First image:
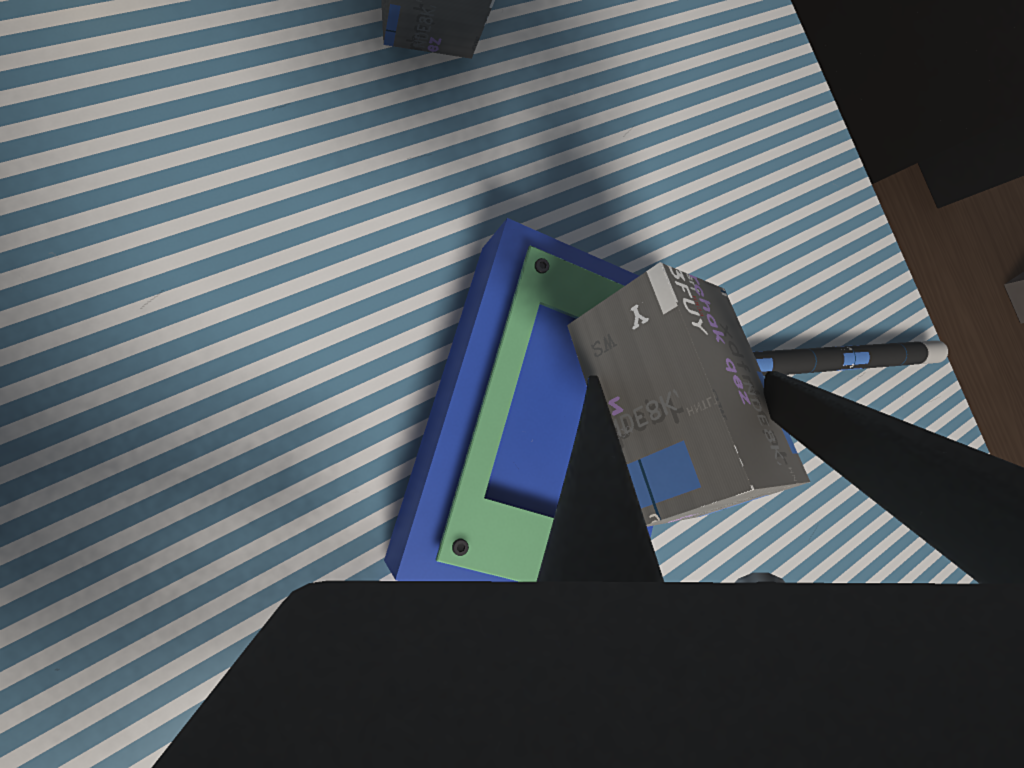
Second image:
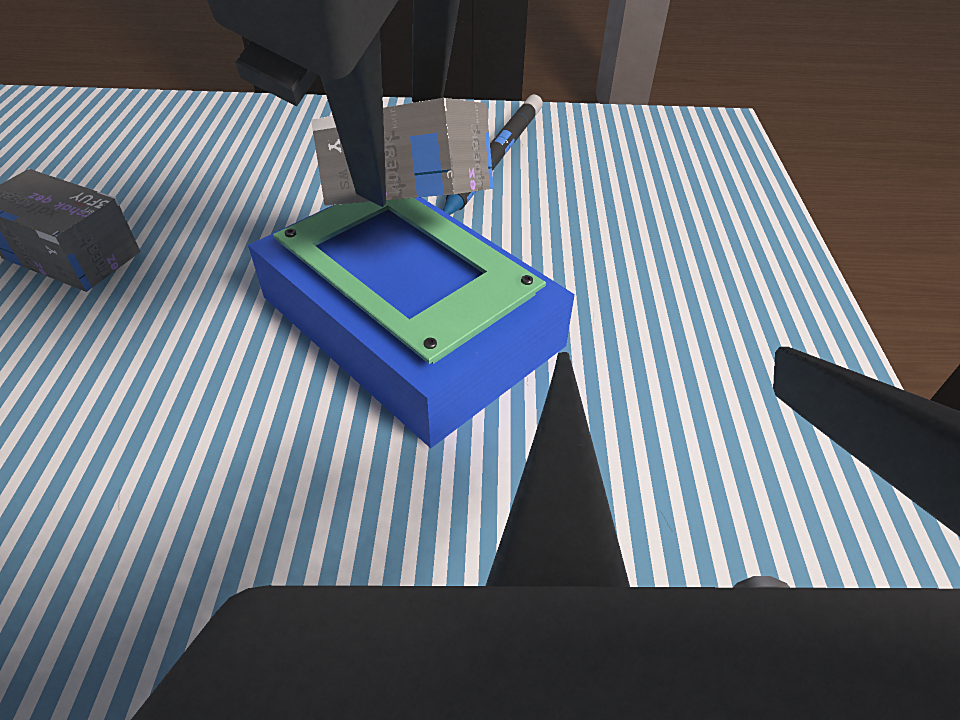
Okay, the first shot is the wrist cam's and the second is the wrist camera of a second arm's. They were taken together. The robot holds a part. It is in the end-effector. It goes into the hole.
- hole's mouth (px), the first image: (571, 416)
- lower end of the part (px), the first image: (634, 422)
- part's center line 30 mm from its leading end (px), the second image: (400, 117)
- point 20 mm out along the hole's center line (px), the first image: (600, 413)
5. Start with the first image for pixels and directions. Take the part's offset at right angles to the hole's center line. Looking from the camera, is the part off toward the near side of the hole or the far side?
Far side
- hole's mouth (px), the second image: (397, 256)
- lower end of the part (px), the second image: (409, 197)
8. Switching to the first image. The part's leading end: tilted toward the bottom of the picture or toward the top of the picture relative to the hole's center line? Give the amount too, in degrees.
down, 18 degrees
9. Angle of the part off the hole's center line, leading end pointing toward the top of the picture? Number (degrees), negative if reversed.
-18
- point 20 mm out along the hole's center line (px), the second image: (393, 216)
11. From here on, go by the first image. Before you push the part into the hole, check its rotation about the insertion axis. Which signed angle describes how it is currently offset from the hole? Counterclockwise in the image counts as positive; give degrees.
+22°
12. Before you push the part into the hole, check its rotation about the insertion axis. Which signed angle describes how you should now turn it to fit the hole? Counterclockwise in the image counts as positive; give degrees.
-22°
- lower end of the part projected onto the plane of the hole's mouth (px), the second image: (413, 248)
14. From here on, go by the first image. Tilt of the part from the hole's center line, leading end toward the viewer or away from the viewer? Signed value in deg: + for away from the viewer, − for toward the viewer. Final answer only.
-27
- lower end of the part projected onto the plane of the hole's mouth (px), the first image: (594, 425)
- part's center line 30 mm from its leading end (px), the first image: (728, 377)
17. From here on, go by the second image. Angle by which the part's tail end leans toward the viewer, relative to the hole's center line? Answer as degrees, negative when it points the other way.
-32
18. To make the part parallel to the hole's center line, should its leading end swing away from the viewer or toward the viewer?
away
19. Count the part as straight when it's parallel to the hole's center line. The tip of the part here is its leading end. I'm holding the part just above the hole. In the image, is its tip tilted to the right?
Yes
